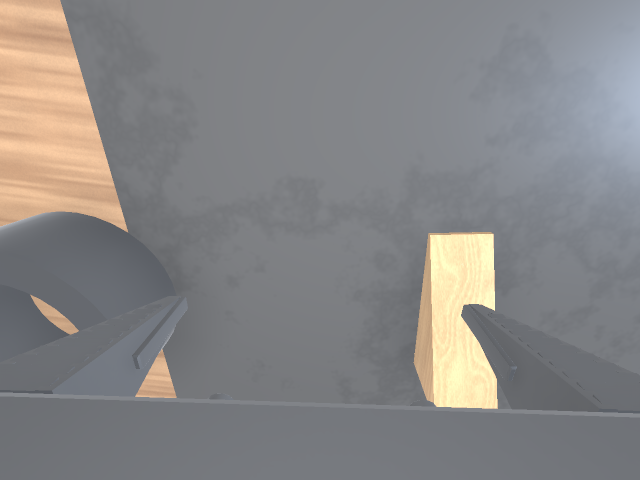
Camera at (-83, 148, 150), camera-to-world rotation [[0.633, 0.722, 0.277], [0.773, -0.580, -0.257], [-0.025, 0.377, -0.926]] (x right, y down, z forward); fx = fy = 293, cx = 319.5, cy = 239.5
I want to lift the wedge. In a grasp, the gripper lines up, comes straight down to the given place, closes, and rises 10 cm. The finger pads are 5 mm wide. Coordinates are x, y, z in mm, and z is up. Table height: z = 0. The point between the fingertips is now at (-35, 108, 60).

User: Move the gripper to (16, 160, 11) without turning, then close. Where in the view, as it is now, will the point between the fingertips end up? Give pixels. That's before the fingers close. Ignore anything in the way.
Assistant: (463, 262)

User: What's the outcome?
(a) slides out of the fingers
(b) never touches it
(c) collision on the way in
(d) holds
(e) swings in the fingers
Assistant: b
